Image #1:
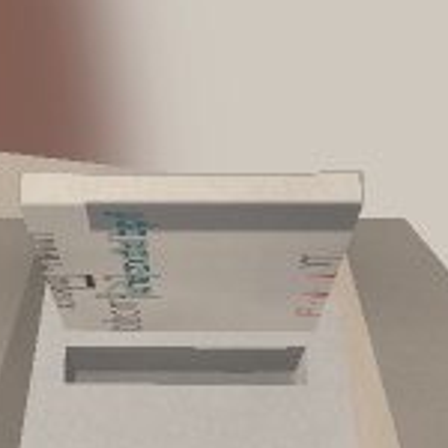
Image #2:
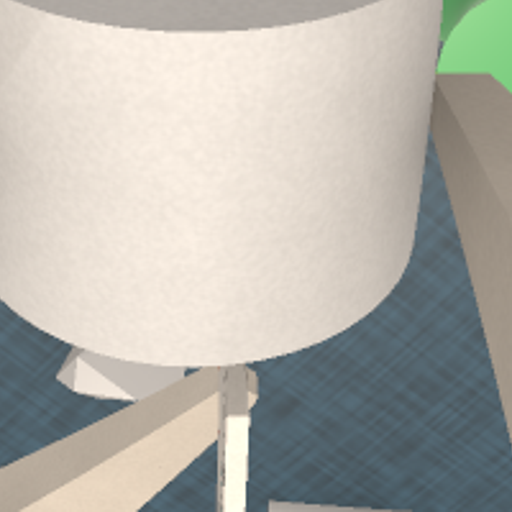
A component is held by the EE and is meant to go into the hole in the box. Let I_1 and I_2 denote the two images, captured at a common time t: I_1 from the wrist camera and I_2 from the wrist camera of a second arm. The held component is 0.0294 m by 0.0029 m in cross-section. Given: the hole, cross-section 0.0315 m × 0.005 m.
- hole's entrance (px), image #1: [185, 365]
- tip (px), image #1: [190, 320]
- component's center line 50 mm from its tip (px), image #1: [190, 189]
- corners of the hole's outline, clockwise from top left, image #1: [65, 345], [306, 347], [307, 384], [64, 383]
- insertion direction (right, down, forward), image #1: [0.07, 0.39, 0.92]
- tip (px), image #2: [234, 340]
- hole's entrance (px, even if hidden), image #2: [220, 239]
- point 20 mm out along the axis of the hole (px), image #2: [215, 353]
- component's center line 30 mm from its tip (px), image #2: [229, 483]
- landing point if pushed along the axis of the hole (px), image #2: [239, 237]
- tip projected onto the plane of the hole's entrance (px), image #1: [188, 347]
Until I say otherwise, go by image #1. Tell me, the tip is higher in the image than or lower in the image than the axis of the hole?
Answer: higher
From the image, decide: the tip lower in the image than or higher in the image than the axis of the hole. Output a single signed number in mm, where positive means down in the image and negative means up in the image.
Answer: -2.4
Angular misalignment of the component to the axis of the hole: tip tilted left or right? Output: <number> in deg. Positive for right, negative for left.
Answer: 0
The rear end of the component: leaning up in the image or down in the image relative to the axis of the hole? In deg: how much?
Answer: up, 1 degree
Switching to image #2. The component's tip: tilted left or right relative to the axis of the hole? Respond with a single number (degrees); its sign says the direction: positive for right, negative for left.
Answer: -1
